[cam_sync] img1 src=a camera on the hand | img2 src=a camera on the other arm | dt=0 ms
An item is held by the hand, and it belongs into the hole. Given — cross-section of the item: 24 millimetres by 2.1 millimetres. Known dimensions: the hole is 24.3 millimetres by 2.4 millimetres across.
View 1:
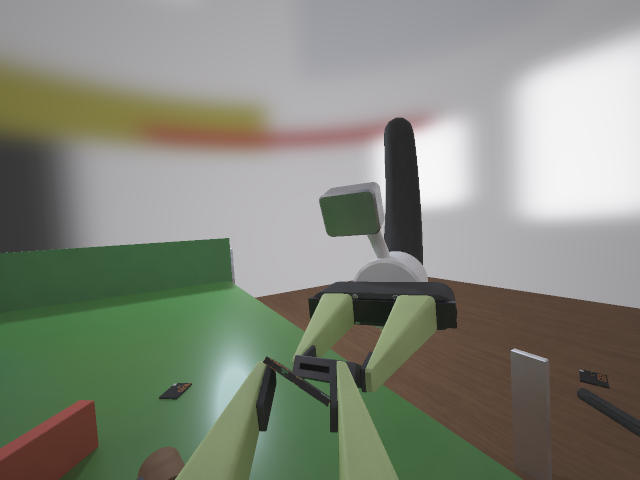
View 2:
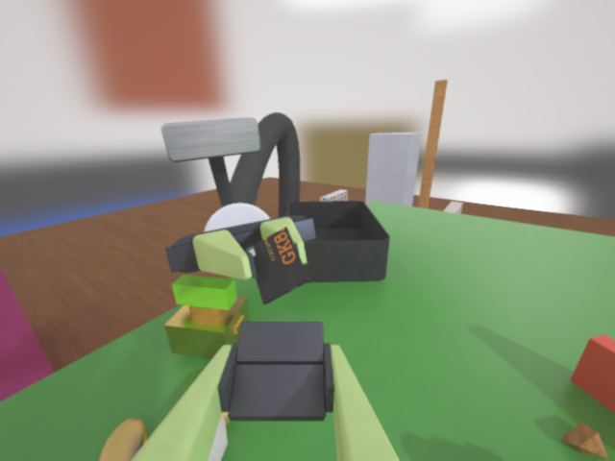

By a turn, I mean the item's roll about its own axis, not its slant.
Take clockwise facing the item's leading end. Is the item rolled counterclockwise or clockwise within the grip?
Counterclockwise
